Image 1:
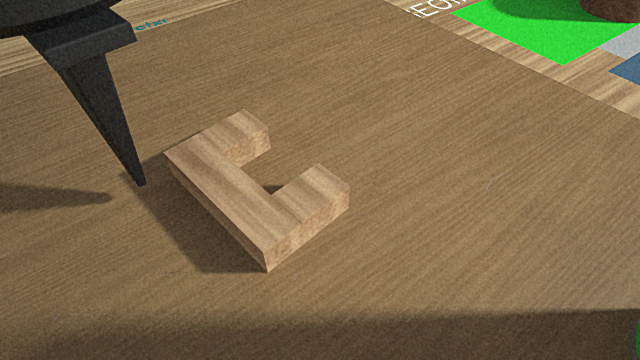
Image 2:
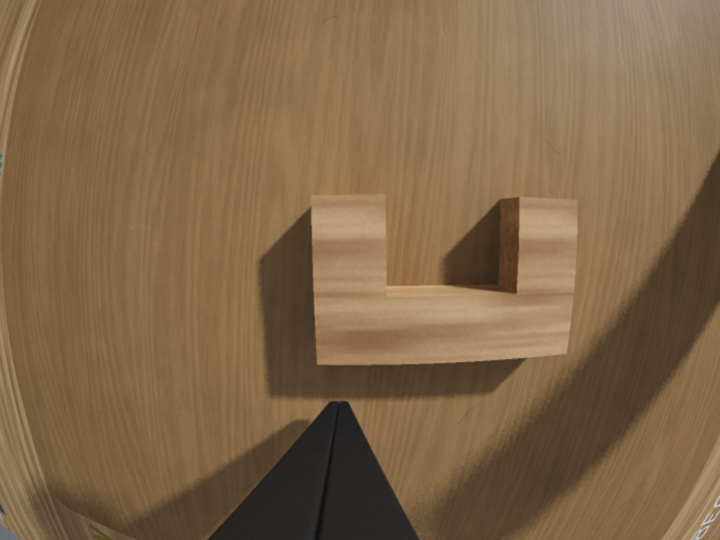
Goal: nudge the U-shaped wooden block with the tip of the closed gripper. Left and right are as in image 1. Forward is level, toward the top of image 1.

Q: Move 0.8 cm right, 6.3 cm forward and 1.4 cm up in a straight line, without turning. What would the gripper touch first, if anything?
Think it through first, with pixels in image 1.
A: Path of the gripper's tip: (140, 182) to (179, 84)
Height above the table: 1.2 cm to 2.6 cm
Nothing is in the way.
Answer: Nothing
